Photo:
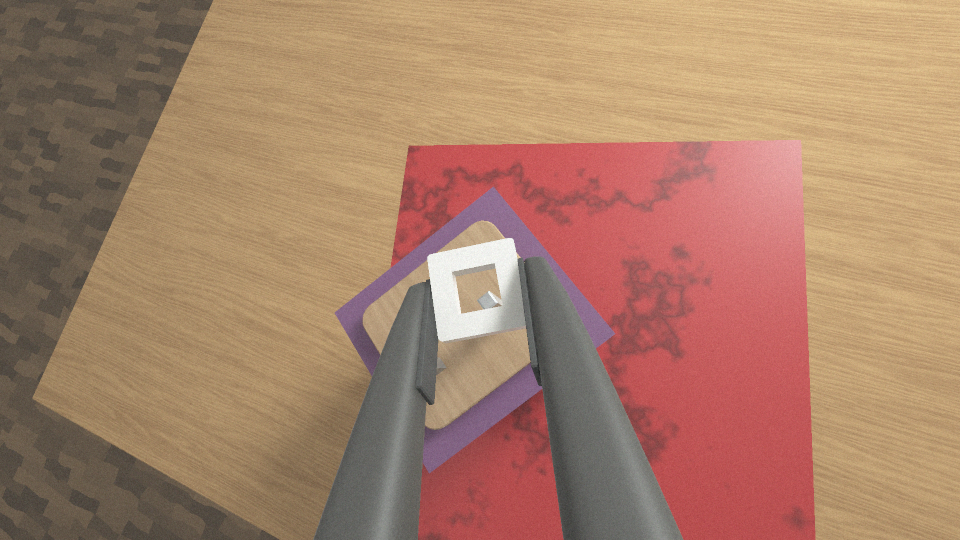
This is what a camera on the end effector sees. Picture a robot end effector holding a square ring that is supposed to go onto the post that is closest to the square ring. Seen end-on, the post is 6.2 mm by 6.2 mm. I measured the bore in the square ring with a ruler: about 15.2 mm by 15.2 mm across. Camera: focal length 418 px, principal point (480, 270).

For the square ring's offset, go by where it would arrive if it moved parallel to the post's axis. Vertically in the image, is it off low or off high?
High
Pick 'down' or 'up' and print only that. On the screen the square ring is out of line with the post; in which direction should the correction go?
down
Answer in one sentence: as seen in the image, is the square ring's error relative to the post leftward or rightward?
Its error is rightward.
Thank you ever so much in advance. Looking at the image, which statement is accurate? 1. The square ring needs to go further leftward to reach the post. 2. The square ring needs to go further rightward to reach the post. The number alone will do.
1
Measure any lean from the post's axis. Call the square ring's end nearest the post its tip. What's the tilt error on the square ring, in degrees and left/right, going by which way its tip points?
5° left
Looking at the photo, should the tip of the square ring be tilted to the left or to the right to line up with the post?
To the right.
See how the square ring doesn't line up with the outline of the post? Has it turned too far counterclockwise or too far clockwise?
clockwise
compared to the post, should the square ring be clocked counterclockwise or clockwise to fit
counterclockwise
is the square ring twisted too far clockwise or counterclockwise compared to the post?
clockwise
